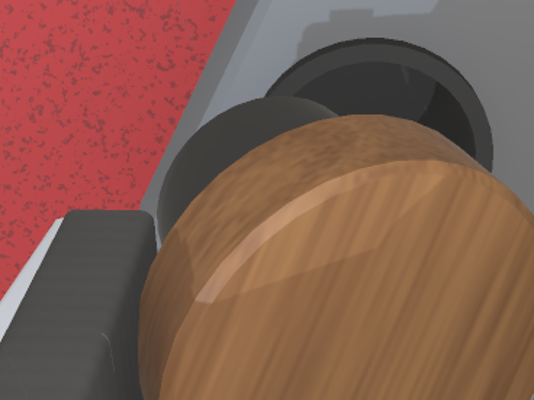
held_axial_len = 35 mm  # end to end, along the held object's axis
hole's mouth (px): (371, 161)
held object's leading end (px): (265, 198)
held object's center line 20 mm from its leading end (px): (323, 284)
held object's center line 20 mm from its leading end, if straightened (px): (261, 293)
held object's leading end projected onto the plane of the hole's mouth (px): (267, 152)
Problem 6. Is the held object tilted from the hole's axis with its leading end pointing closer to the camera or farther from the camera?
closer
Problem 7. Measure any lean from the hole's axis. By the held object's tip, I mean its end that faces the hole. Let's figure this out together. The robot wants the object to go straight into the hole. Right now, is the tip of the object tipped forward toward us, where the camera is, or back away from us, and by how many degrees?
Forward toward us, 2 degrees.
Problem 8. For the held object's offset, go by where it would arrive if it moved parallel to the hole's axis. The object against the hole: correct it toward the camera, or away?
away
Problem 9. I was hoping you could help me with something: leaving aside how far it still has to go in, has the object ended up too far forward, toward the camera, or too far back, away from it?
forward
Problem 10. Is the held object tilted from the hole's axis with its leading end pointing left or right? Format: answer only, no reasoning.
left
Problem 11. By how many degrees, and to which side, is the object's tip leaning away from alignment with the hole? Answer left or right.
20 degrees, left
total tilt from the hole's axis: 20 degrees
